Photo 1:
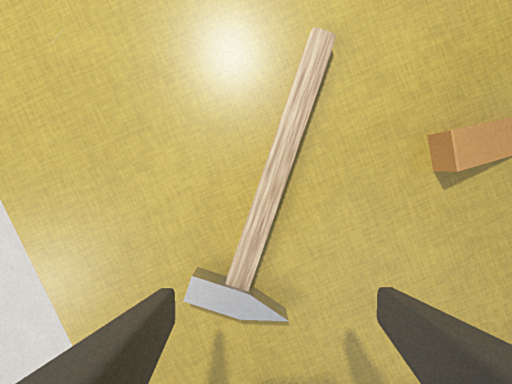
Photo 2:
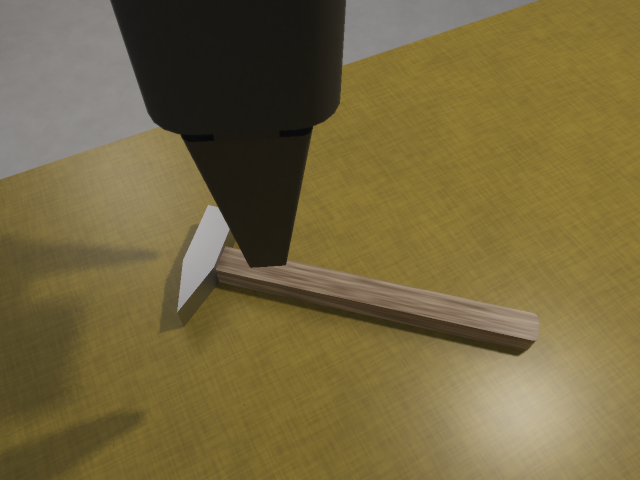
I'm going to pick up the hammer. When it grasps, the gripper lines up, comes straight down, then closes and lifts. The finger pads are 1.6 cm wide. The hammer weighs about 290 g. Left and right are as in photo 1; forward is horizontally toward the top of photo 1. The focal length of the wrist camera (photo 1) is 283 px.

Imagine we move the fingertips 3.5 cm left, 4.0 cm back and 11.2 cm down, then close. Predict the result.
It's held firmly, and lifts cleanly.

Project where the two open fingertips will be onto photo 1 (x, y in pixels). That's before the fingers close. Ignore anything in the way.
(171, 287) and (276, 287)

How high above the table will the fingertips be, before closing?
0.8 cm
